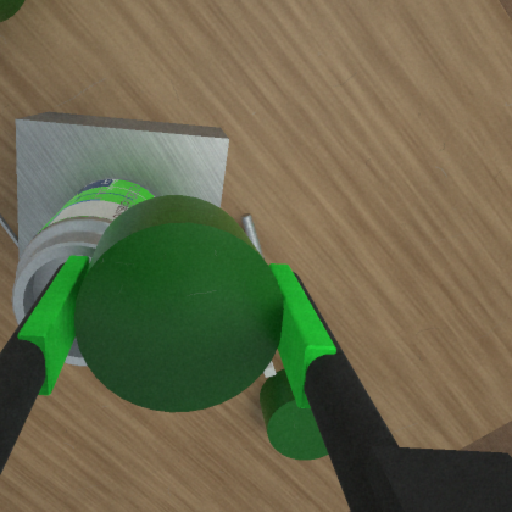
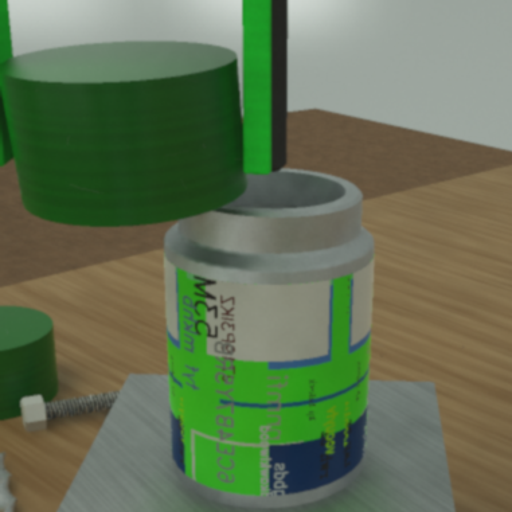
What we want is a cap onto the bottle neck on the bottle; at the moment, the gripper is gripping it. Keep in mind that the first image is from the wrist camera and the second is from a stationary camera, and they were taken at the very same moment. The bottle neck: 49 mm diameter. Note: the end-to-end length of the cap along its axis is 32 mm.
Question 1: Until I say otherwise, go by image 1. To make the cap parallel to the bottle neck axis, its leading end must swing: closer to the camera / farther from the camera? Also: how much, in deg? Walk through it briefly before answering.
Leading end at x=173, y=274
30 mm back along its center line: x=179, y=319
If it were straight, that would be at x=171, y=325
The difference has a component of 6.9 px closer to the camera
At about 3.4 px/mm, that's 6.9 / 3.4 = 2.0 mm
Its tail end leans asin(2.0 / 30) = 4° that way, so its leading end points farther from the camera
Answer: closer, 4°

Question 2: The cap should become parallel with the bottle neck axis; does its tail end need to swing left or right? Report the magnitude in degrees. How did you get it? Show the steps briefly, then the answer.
Leading end at x=173, y=274
30 mm back along its center line: x=179, y=319
If it were straight, that would be at x=171, y=325
The difference has a component of 6.4 px right
At about 3.84 px/mm, that's 6.4 / 3.84 = 1.7 mm
Its tail end leans asin(1.7 / 30) = 3° that way, so its leading end points left
Answer: left, 3°

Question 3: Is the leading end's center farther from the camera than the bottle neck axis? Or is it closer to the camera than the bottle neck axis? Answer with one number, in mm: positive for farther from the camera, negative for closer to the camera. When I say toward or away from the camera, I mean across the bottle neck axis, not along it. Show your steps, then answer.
Image 1: leading end at x=173, y=274, bottle neck at x=80, y=308
Image 2: leading end at x=138, y=190, bottle neck at x=271, y=188
Let g be the gap along the axis, d the offset away from image 1's camera, and s the offset to the right in image 1
s ≈ 27.2 mm
In image 1 it looks -21.4 mm out along the axis: 0.54 g + 0.83 d - 0.14 s = -21.4
In image 2 it looks -1.3 mm out along the axis: 0.97 g + 0.24 d + 0.07 s = -1.3
Solving: g = 2.3 mm, d = -22.7 mm
Answer: -22.7

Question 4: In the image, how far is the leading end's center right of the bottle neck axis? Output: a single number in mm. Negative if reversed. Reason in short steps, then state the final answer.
Leading end at x=173, y=274, bottle neck at x=80, y=308
Gap along the axis ≈ 2.5 mm
Pushed straight on, it lands at x=174, y=271
Its miss has a component of 80.0 px right
Scale that way ≈ 2.94 px/mm
Offset = 80.0 / 2.94 = 27.2 mm
Answer: 27.2
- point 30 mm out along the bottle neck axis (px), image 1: x=55, y=363
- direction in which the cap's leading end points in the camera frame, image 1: [-0.03, -0.26, 0.97]
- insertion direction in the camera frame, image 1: [0.04, -0.31, 0.95]
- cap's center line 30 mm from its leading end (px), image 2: x=122, y=67
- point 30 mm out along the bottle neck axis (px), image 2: x=271, y=74
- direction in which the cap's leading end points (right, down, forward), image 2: [0.00, 0.91, 0.42]
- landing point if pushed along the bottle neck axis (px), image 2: x=138, y=200

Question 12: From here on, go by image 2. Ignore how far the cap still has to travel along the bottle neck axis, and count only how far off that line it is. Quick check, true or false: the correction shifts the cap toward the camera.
False

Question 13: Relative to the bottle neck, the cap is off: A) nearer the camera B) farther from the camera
A
